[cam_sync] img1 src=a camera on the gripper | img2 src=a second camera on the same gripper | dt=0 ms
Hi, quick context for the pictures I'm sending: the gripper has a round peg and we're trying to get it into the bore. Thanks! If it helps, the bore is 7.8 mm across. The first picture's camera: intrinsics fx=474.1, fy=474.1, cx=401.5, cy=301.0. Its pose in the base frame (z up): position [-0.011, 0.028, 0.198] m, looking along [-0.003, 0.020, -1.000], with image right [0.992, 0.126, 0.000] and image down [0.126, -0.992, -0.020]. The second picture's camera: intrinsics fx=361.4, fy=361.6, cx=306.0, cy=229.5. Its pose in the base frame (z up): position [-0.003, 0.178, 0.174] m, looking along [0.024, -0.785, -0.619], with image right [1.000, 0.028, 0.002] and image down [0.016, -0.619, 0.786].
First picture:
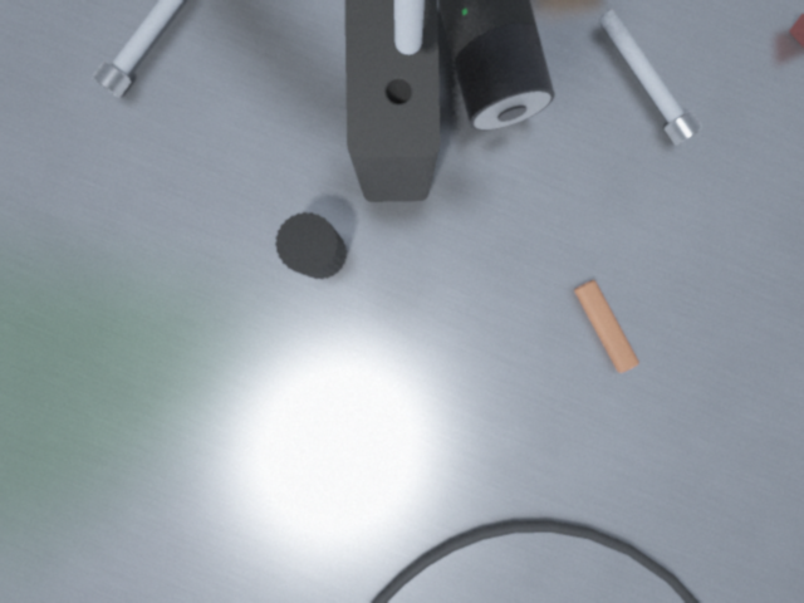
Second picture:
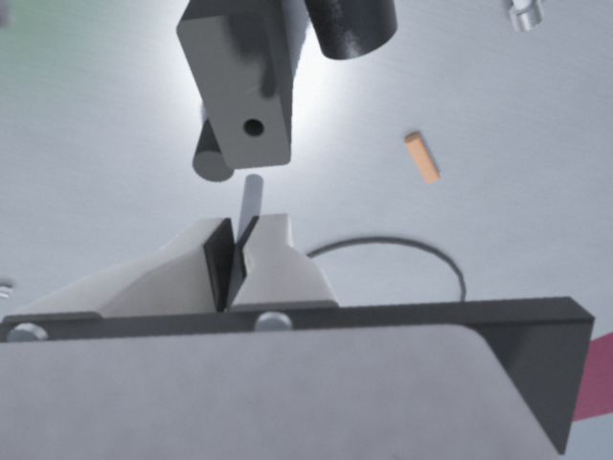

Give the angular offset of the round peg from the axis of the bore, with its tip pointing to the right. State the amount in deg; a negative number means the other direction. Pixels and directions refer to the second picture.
0
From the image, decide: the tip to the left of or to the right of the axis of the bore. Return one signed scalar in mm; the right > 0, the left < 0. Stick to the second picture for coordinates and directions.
2.7
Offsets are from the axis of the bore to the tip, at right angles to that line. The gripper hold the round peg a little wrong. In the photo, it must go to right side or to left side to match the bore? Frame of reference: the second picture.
Left side
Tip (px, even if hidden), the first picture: [408, 43]
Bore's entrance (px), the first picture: [398, 90]
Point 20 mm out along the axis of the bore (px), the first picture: [398, 54]
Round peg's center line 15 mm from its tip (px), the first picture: [409, 2]
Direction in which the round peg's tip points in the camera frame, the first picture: [0.00, 0.02, 1.00]
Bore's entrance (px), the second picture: [253, 128]
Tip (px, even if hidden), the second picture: [254, 178]
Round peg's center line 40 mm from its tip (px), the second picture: [241, 282]
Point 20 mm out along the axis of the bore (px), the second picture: [248, 163]
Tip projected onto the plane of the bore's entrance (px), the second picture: [260, 129]
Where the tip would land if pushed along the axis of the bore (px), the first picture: [407, 94]
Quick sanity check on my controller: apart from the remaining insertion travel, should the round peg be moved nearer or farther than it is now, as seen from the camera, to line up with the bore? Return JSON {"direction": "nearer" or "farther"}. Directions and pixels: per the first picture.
{"direction": "farther"}
